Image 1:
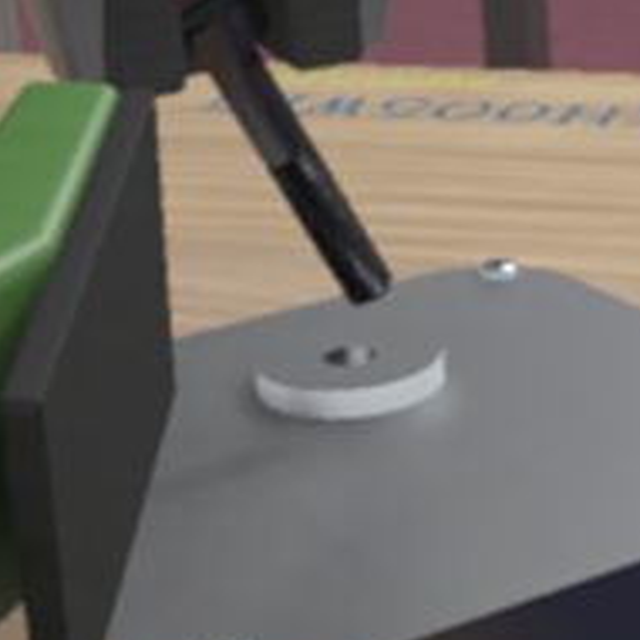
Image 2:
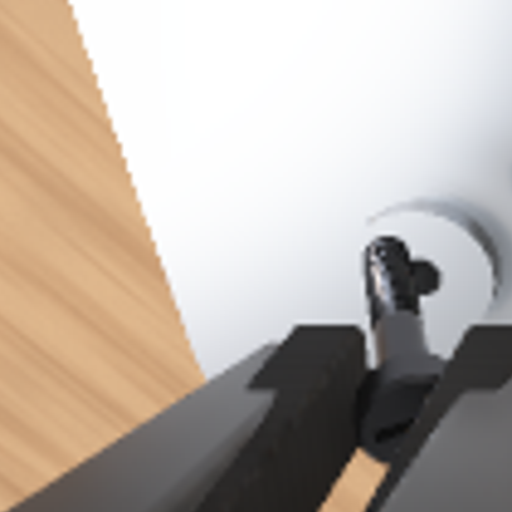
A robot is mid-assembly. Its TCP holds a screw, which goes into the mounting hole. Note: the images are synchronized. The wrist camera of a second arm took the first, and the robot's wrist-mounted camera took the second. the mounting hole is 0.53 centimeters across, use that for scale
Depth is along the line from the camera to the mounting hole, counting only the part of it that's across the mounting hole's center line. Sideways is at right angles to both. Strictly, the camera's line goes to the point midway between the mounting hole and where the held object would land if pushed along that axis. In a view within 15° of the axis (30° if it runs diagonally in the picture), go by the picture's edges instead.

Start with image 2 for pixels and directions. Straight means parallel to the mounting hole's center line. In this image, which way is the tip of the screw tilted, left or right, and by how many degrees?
Left, 20 degrees
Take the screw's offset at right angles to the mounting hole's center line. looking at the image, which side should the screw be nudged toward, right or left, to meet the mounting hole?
right
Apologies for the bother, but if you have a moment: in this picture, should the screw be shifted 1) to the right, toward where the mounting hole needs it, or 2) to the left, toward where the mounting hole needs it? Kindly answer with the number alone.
1
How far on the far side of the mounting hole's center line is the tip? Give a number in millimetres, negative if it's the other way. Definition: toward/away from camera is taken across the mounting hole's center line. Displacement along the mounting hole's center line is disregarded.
-7.6
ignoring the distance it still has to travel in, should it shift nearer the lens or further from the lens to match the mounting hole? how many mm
further from the lens, 7.6 mm
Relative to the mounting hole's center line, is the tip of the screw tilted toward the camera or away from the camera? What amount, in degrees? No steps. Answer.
16 degrees away
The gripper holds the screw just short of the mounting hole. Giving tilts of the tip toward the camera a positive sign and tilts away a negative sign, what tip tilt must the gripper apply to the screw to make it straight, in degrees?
+16°
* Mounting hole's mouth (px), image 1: (348, 356)
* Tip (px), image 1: (371, 290)
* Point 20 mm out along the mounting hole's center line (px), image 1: (329, 157)
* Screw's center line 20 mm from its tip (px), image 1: (265, 115)
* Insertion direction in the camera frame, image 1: [0.04, 0.93, 0.38]
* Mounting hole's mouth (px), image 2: (420, 276)
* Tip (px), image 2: (385, 254)
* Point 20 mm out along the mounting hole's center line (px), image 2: (355, 381)
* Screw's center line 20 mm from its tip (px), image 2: (401, 352)
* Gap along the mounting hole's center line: 9.5 mm
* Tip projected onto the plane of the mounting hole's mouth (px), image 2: (415, 212)
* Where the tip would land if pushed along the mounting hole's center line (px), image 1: (380, 385)
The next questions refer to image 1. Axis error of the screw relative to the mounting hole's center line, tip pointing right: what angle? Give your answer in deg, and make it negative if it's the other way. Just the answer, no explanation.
23
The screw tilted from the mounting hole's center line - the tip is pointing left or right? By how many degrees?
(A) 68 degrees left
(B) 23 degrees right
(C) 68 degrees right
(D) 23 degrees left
B
